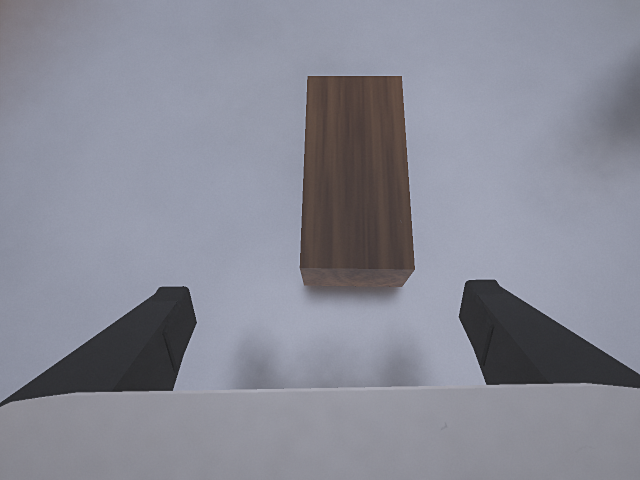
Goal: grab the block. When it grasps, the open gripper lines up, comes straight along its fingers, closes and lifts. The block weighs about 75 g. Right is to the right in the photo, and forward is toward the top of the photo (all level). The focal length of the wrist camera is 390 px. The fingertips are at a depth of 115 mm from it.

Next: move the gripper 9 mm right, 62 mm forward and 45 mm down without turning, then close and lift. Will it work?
Yes

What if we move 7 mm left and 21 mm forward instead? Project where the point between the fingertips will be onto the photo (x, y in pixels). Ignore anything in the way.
[304, 235]

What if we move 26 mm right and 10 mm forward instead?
[412, 268]

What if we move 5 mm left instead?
[309, 302]

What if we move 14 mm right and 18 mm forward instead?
[371, 243]

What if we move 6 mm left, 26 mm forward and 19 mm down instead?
[311, 243]

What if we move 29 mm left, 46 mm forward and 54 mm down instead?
[264, 228]
